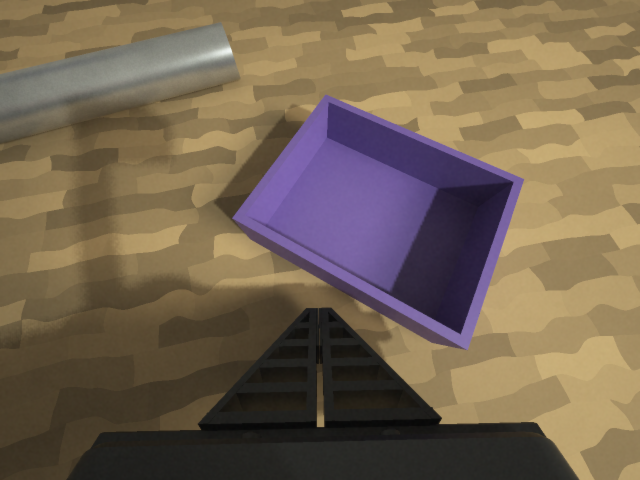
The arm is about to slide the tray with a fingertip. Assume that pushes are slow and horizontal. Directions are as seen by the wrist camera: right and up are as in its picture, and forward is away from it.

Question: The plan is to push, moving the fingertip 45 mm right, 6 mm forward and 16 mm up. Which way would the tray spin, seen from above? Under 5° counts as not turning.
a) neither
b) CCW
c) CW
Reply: b
